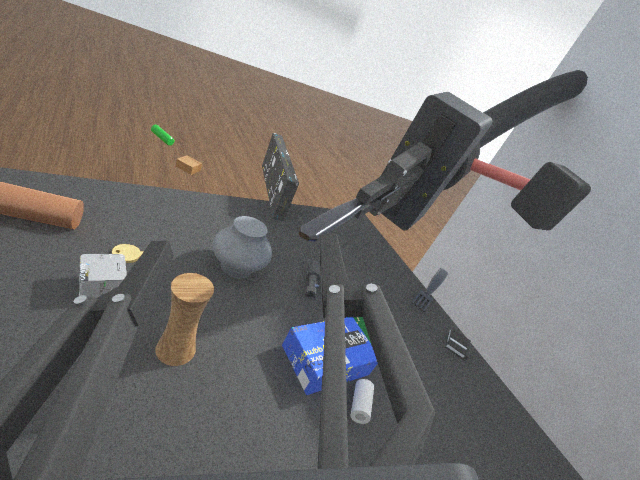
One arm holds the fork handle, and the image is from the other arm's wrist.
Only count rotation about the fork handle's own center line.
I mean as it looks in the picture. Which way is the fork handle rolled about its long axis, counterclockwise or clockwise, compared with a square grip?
counterclockwise
